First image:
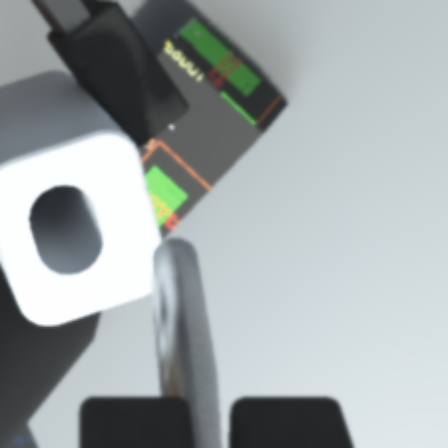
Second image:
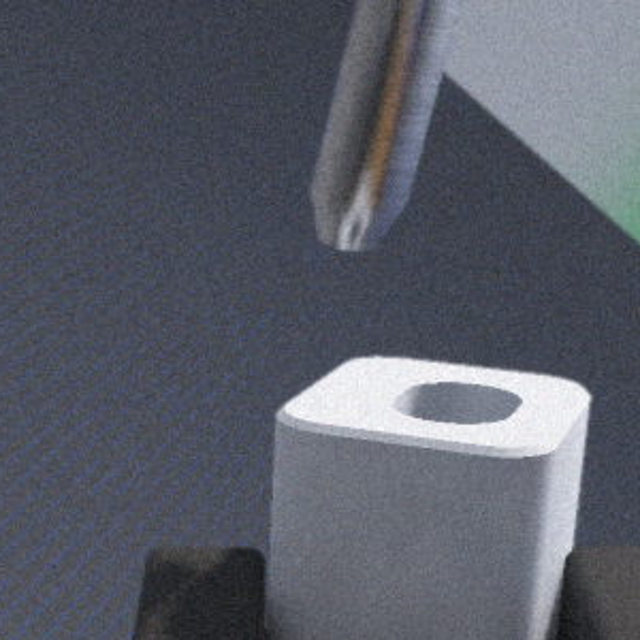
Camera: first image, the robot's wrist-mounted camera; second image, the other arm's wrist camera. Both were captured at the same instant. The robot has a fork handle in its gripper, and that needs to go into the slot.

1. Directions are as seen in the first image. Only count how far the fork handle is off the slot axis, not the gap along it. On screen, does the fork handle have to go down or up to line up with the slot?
Up
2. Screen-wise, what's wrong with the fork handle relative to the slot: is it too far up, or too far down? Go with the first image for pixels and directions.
It's too far down on the screen.
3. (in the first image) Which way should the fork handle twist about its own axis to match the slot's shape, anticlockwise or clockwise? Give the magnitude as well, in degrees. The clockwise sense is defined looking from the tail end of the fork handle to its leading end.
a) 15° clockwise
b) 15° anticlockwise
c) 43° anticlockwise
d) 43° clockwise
b
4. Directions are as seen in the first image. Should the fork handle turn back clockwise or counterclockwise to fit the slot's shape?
counterclockwise
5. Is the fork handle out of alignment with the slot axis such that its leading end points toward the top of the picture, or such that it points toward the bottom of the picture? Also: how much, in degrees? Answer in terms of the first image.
up, 3°
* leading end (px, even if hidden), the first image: (172, 261)
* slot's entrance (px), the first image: (66, 230)
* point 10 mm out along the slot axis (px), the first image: (80, 253)
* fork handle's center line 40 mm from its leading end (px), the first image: (190, 400)
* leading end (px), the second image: (346, 242)
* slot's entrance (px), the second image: (457, 402)
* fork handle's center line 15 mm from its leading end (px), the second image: (394, 56)
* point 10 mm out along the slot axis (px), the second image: (468, 276)
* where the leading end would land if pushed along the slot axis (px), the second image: (339, 372)
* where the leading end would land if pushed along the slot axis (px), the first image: (153, 236)
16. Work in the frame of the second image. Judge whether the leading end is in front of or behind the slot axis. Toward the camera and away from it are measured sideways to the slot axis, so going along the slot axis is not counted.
behind
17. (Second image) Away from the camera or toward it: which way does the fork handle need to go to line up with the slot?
toward
